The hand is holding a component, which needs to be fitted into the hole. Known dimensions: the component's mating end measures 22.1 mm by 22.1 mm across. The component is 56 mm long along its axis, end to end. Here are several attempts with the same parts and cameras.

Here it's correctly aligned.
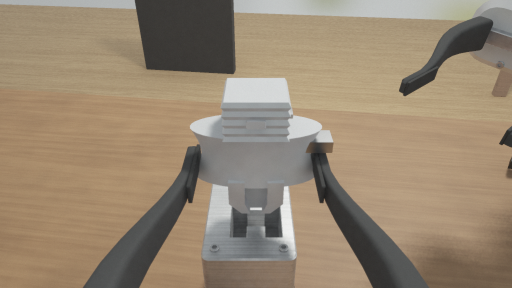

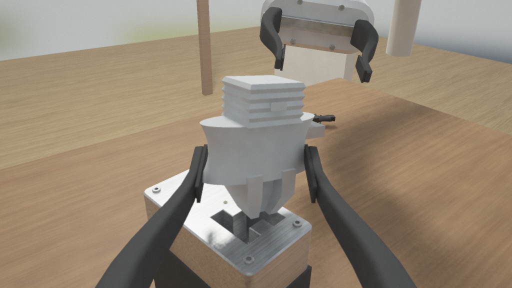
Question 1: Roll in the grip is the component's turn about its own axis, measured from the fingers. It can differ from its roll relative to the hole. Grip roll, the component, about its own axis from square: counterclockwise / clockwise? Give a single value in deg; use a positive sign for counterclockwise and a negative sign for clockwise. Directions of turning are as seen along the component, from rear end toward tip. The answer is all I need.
30

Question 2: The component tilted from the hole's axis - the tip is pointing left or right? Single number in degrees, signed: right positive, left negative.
-2

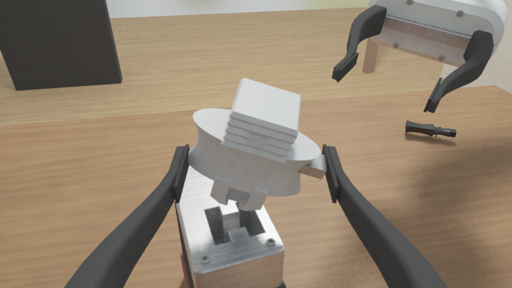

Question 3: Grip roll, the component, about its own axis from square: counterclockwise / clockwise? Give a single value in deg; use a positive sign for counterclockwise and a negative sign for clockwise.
-8

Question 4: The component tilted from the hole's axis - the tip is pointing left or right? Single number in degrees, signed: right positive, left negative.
-14

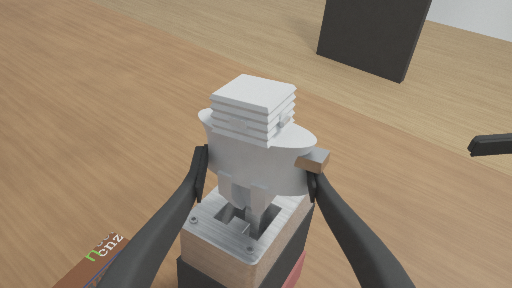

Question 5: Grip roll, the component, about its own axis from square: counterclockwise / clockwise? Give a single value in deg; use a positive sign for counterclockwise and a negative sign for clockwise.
-29

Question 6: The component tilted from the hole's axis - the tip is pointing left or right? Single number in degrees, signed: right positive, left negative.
5

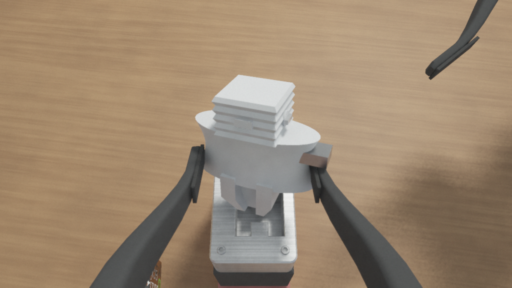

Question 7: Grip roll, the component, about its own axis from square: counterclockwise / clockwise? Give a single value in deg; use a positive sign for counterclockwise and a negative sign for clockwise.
-21

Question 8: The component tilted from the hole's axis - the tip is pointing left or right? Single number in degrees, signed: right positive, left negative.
0

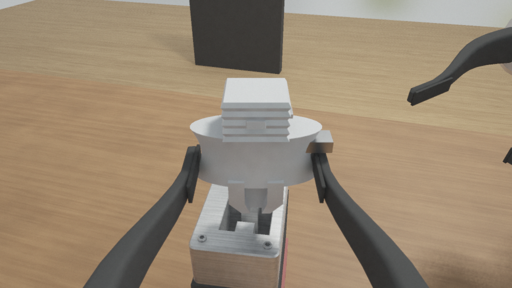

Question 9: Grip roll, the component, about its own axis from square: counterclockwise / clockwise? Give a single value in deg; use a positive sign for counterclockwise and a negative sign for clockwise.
0

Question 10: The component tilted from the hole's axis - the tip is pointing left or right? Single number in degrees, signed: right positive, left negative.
0

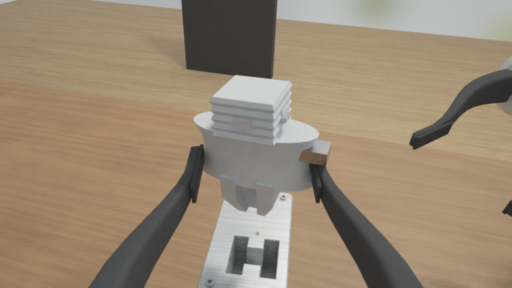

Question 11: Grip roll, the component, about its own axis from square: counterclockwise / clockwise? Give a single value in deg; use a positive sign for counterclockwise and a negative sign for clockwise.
-20

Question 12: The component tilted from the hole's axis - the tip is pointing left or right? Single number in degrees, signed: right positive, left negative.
3

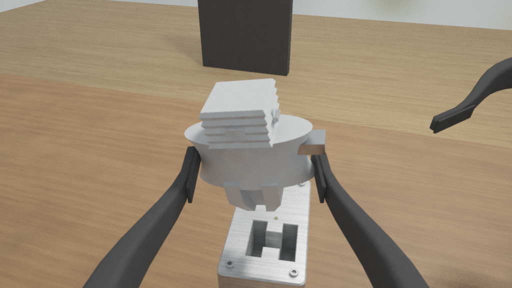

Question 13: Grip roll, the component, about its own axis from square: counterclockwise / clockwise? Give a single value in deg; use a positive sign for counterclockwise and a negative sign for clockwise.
-11

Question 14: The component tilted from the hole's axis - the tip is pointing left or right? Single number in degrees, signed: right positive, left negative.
10
